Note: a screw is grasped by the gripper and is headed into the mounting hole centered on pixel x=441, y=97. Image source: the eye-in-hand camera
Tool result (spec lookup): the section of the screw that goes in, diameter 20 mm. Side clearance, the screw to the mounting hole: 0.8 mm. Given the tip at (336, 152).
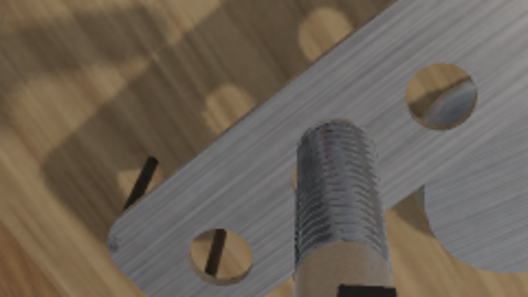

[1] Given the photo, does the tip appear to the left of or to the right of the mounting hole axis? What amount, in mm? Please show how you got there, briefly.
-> Tip at (336, 152), mounting hole at (441, 97)
Gap along the axis ≈ 51.5 mm
Pushed straight in, it lands at (339, 83)
Its miss has a component of 99.4 px to the left
Scale that way ≈ 3.37 px/mm
Offset = 99.4 / 3.37 = 29.5 mm
Answer: left, 29.5 mm

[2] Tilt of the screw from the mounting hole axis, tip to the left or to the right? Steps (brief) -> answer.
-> Tip at (336, 152)
50 mm back along its center line: (342, 267)
If it were straight, that would be at (332, 252)
The difference has a component of 8.4 px to the right
At about 4.98 px/mm, that's 8.4 / 4.98 = 1.7 mm
Its tail end leans asin(1.7 / 50) = 2° that way, so its tip points to the left
Answer: left

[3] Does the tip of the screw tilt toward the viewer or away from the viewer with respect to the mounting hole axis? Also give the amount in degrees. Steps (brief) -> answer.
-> If it were straight, the screw would be seen about 23° from end-on
It's seen about 28° from end-on
Its tail end leans 28 - 23 = 5° away from the viewer, so its tip points toward the viewer
Answer: toward, 5°

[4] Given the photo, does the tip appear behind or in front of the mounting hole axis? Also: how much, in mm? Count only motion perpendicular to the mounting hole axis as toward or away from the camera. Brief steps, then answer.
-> Tip at (336, 152), mounting hole at (441, 97)
Gap along the axis ≈ 51.5 mm
Pushed straight in, it lands at (339, 83)
Its miss has a component of 23.6 px toward the viewer
Scale that way ≈ 3.16 px/mm
Offset = 23.6 / 3.16 = 7.5 mm
Answer: in front, 7.5 mm

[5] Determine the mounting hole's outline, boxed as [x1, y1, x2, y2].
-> [405, 62, 477, 130]

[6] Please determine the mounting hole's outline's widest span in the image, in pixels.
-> 72 px

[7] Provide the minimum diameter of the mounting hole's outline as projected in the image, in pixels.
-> 67 px

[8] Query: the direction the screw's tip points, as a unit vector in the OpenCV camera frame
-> [0.01, -0.56, 0.83]

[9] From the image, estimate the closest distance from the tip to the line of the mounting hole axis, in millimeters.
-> 30.4 mm
